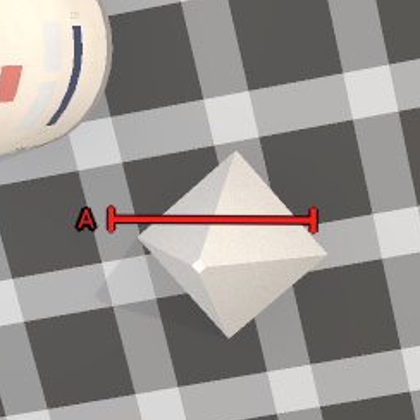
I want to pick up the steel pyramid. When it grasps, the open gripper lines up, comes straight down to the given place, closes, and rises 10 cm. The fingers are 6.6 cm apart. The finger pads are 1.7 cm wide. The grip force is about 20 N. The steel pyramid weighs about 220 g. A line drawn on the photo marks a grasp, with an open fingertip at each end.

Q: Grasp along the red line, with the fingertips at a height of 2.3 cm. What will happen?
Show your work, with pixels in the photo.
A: Open fingertips: [111, 219] and [313, 220]
Way in: clear.
The fingers overlap it by 1.0 cm from their tips.
They meet a corner or a slope.
That's too steep for friction to hold.
Answer: It slips out of the fingers as they lift.
